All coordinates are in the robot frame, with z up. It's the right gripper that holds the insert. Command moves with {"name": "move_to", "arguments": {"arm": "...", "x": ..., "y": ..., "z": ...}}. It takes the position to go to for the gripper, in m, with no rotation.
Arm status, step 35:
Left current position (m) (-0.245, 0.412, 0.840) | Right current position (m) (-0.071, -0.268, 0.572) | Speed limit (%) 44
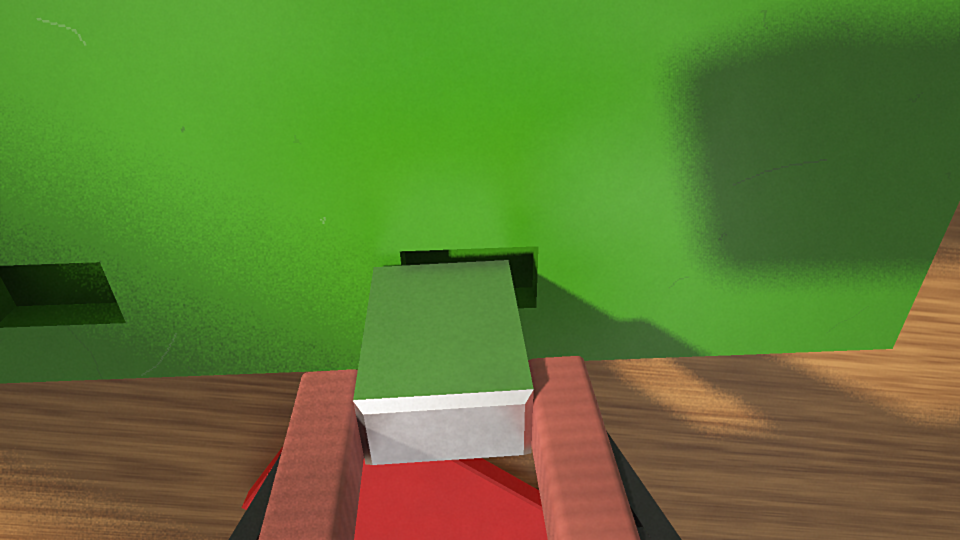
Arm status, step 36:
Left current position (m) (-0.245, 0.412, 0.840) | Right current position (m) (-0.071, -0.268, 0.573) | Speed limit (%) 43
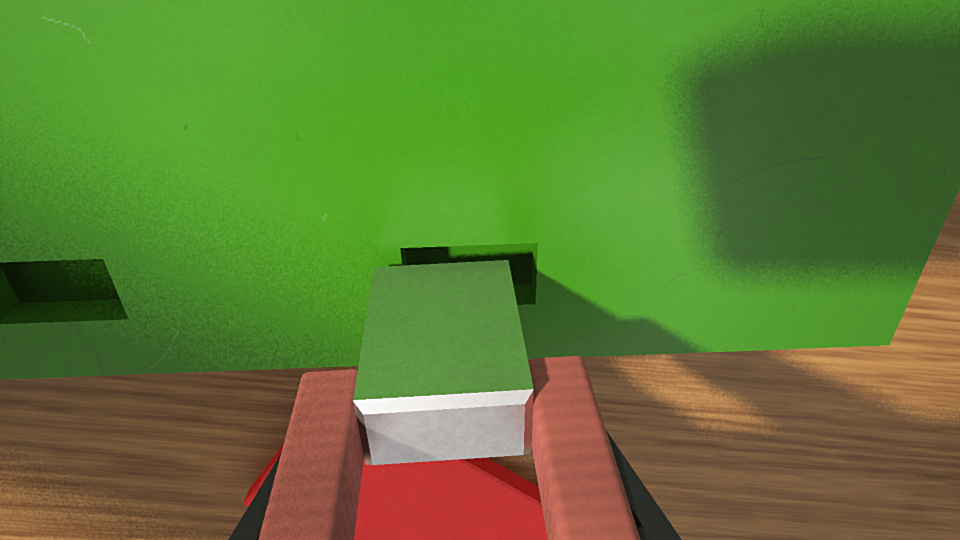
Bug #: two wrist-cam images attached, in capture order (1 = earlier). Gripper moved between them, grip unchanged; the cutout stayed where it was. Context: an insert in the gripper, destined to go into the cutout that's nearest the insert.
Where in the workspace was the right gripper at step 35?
(-0.071, -0.268, 0.572)

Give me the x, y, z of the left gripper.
(-0.245, 0.412, 0.840)

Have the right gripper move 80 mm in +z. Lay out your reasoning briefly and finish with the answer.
Now at (-0.071, -0.268, 0.573)
Move by (0.000, 0.000, 0.080)
x: -0.071 + 0.000 = -0.071
y: -0.268 + 0.000 = -0.268
z: 0.573 + 0.080 = 0.653
Final answer: {"name": "move_to", "arguments": {"arm": "right", "x": -0.071, "y": -0.268, "z": 0.653}}
